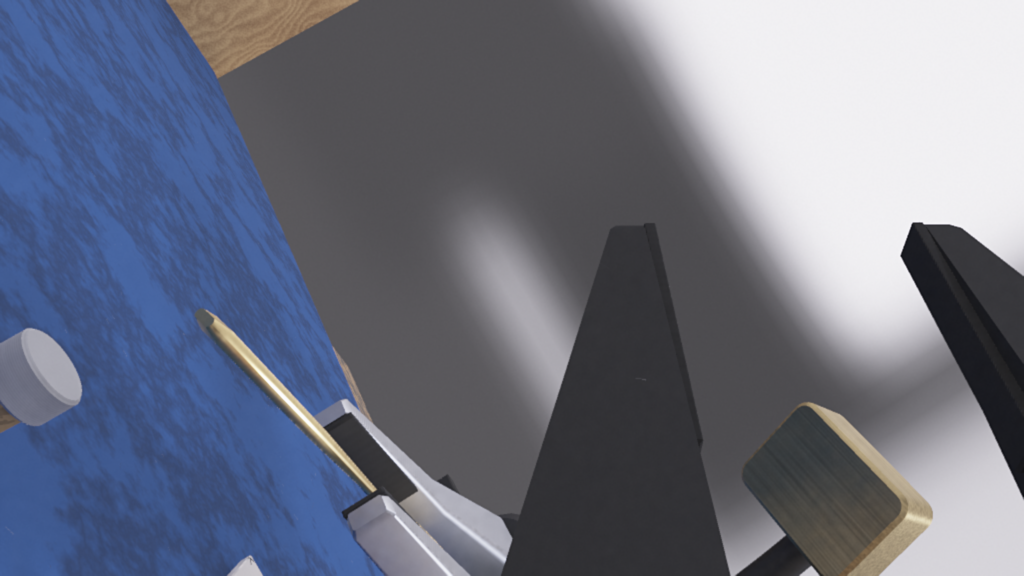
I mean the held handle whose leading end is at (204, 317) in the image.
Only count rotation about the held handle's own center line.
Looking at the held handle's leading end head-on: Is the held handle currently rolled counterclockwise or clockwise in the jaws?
Counterclockwise

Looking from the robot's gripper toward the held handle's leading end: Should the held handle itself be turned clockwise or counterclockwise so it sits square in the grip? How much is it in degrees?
Counterclockwise, 18°

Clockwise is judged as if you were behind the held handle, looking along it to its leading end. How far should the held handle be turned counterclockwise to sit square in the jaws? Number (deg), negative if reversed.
18

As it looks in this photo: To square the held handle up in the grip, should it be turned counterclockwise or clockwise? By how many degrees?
Clockwise, 18°
